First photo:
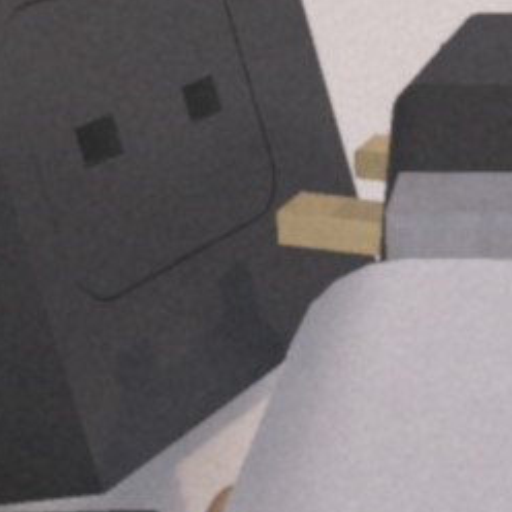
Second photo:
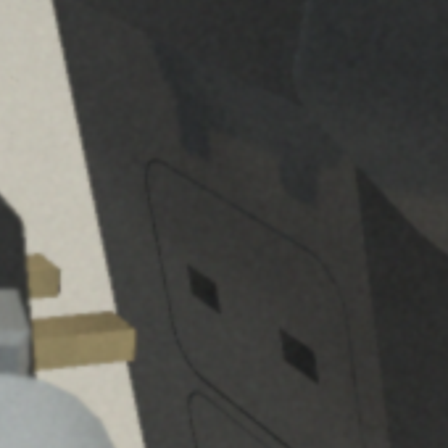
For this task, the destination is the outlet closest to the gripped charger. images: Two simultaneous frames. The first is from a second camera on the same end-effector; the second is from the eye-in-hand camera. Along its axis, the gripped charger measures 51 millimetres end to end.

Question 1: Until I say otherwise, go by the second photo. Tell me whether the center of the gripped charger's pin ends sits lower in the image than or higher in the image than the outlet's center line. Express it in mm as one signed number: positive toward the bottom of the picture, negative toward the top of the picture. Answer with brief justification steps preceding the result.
Tip at [87, 303], outlet at [249, 320]
Gap along the axis ≈ 21.9 mm
Pushed straight in, it lands at [235, 239]
Its miss has a component of 80.3 px toward the top of the picture
Scale that way ≈ 7.74 px/mm
Offset = 80.3 / 7.74 = 10.4 mm
Final answer: -10.4

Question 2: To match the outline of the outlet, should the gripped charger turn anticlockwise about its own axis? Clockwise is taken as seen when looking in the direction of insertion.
no

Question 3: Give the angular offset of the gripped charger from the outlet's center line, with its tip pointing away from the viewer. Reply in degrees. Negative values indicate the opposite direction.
6

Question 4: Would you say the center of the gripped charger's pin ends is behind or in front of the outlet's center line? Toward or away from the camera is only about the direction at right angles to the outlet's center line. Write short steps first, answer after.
The second photo: tip at [87, 303], outlet at [249, 320]
The first photo: tip at [326, 184], outlet at [153, 119]
Let g be the gap along the axis, d the offset away from the second photo's camera, and s the offset downward in the second photo
s ≈ -10.4 mm
In the second photo it looks 17.0 mm out along the axis: 0.91 g + 0.41 d + 0.01 s = 17.0
In the first photo it looks 12.4 mm across the axis (down is positive): -0.66 d - 0.75 s = 12.4
Solving: g = 21.9 mm, d = -7.0 mm
Final answer: in front
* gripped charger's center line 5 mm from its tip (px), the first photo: [364, 189]
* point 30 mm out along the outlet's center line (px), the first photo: [354, 75]
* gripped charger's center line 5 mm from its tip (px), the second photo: [50, 306]
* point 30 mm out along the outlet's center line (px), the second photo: [50, 409]
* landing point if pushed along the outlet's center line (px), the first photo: [182, 212]
